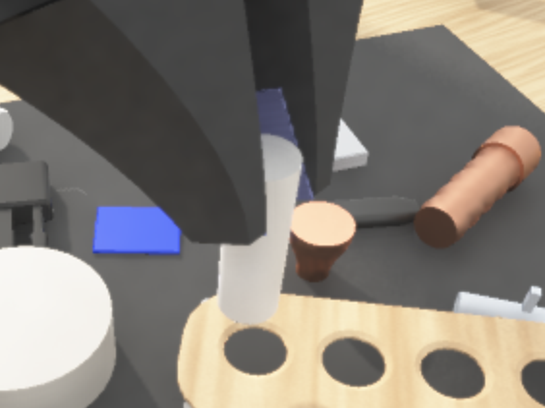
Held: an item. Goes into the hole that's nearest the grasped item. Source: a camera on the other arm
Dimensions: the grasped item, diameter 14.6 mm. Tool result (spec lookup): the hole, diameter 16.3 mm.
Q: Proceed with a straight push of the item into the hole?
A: Not yet. Shift the item 3 mm right and 2 mm towards the camera. Then slide it straight in.
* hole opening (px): x=255, y=348
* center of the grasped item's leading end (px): x=247, y=303
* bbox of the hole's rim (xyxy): [223, 323, 287, 373]
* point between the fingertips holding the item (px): x=261, y=216
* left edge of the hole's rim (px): x=223, y=344
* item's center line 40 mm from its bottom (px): x=263, y=167
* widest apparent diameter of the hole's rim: 64 px
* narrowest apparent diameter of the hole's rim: 49 px
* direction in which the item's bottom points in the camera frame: [-0.03, 0.61, 0.79]

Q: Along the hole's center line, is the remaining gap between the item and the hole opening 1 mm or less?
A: no
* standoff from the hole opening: 14 mm
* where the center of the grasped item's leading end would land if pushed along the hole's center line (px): x=243, y=341
